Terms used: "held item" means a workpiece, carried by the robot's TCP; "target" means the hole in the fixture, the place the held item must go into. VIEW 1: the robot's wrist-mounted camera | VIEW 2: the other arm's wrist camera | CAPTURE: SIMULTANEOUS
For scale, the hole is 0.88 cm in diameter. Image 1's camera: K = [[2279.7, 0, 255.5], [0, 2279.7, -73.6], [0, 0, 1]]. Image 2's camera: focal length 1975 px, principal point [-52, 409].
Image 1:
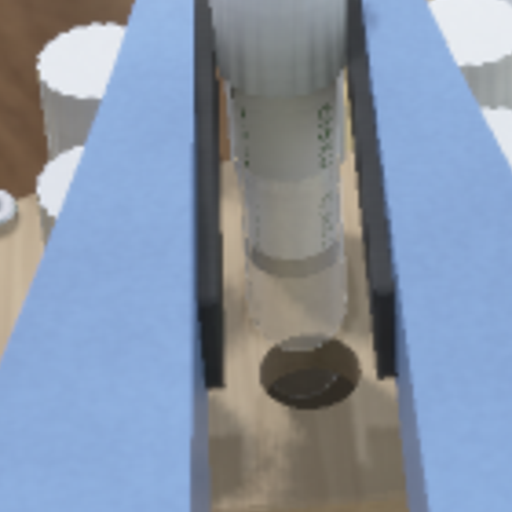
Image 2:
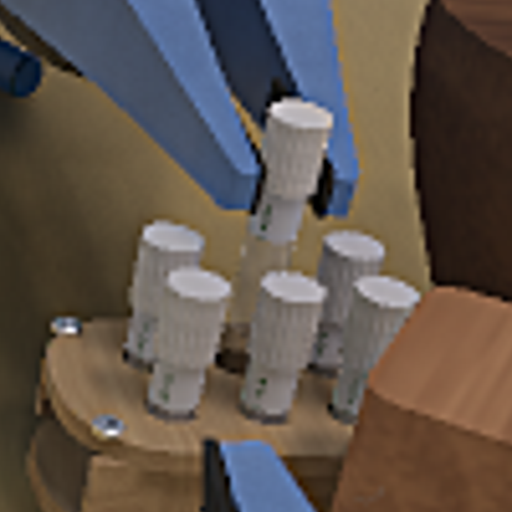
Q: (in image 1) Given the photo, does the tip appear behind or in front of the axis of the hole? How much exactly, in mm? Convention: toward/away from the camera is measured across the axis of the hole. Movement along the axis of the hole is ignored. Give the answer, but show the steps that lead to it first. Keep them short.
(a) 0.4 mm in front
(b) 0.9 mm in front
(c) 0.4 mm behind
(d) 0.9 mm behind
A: Image 1: tip at [299, 336], hole at [309, 371]
Image 2: tip at [245, 334], hole at [236, 362]
Let g be the gap along the axis, d the offset away from image 1's camera, and s the offset to the right in image 1
s ≈ -0.7 mm
In image 1 it looks 2.9 mm out along the axis: 0.69 g + 0.72 d = 2.9
In image 2 it looks 5.0 mm out along the axis: 0.88 g - 0.45 d - 0.16 s = 5.0
Solving: g = 5.1 mm, d = -0.9 mm
Answer: b

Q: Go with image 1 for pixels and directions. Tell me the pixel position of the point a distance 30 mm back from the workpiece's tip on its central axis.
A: [281, 48]

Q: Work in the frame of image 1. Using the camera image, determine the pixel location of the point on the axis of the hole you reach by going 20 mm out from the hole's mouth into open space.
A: [300, 196]

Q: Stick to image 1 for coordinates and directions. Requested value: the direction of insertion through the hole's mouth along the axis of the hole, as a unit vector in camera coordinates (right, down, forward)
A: [0.05, 0.82, 0.58]

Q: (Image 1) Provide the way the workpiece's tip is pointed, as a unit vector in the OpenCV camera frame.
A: [0.06, 0.84, 0.54]

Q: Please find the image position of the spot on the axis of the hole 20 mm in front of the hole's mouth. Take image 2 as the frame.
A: [261, 259]

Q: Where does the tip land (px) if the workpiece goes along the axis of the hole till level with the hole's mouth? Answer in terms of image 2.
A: [239, 359]

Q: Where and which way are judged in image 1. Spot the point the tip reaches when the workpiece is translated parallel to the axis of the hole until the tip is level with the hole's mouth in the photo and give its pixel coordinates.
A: [302, 379]
